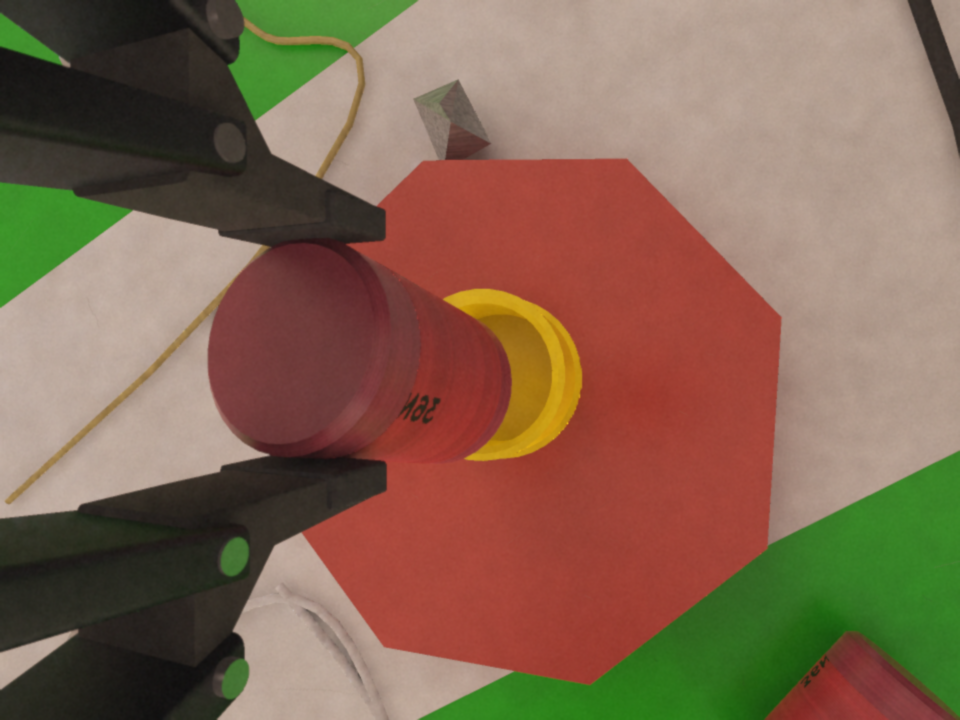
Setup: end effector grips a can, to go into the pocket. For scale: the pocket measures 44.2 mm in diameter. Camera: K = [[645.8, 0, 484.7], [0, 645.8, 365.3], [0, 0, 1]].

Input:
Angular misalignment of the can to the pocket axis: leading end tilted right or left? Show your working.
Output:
Leading end at (443, 387)
50 mm back along its center line: (320, 351)
If it were straight, that would be at (358, 382)
The difference has a component of 40.2 px left
At about 5.2 px/mm, that's 40.2 / 5.2 = 7.7 mm
Its rear end leans asin(7.7 / 50) = 9° that way, so its leading end points right
Final answer: right

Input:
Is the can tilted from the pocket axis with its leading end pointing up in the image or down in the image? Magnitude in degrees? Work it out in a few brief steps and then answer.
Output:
Leading end at (443, 387)
50 mm back along its center line: (320, 351)
If it were straight, that would be at (358, 382)
The difference has a component of 31.7 px up in the image
At about 5.65 px/mm, that's 31.7 / 5.65 = 5.6 mm
Its rear end leans asin(5.6 / 50) = 6° that way, so its leading end points down in the image
Final answer: down, 6°

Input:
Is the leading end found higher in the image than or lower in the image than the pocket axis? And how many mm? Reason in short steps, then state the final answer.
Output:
Leading end at (443, 387), pocket at (479, 374)
Gap along the axis ≈ 36.1 mm
Pushed straight in, it lands at (478, 389)
Its miss has a component of 15.2 px down in the image
Scale that way ≈ 3.29 px/mm
Offset = 15.2 / 3.29 = 4.6 mm
Final answer: lower, 4.6 mm
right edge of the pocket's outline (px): (551, 373)
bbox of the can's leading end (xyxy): [385, 321, 506, 455]
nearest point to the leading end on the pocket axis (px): (443, 368)
